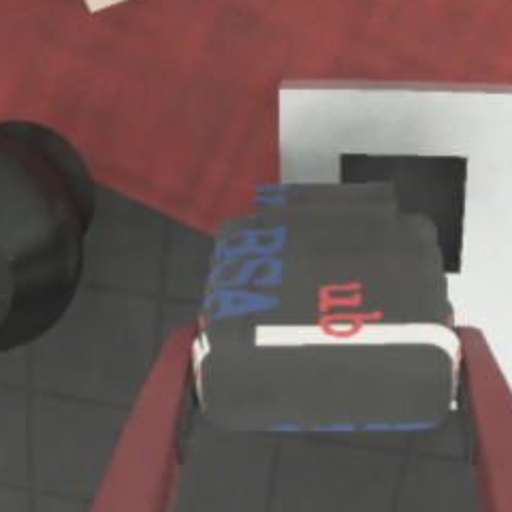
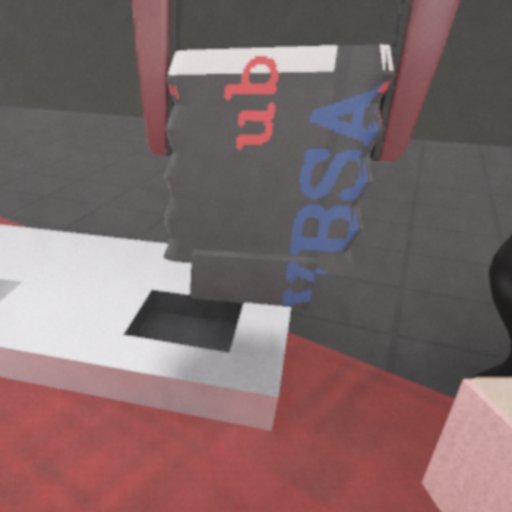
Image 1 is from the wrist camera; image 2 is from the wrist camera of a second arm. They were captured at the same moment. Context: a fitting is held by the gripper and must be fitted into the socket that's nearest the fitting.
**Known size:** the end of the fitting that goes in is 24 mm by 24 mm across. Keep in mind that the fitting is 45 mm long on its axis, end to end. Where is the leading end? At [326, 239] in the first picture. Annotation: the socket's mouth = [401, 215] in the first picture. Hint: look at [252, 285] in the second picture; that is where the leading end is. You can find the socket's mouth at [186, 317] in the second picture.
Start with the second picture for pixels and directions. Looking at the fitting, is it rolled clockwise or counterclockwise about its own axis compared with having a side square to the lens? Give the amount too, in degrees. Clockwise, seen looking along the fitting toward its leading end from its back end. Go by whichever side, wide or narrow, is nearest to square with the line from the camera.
Clockwise, 3 degrees

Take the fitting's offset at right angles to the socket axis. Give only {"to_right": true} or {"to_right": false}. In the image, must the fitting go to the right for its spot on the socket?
{"to_right": false}

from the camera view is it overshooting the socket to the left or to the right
to the right

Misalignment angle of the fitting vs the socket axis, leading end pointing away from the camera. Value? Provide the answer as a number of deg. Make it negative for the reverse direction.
-7
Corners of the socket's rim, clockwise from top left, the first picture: [339, 153], [468, 156], [460, 274], [338, 271]
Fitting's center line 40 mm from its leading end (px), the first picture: [326, 369]
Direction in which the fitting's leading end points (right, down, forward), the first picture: [0.00, -0.53, 0.85]
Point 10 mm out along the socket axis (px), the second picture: [189, 279]
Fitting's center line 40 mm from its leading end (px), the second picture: [275, 81]
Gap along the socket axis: 9.8 mm
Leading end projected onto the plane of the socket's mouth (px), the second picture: [246, 323]
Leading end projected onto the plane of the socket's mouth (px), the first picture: [328, 220]

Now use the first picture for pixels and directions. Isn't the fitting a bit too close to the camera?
No

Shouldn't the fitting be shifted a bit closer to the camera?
Yes

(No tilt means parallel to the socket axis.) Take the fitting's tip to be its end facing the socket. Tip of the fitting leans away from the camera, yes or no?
No

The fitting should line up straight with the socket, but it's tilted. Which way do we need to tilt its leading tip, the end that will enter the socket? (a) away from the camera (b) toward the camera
a

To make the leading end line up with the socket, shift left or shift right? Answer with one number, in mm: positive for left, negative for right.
-14.2

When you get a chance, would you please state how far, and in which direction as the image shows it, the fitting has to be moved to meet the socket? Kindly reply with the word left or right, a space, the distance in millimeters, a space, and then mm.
right 14.2 mm
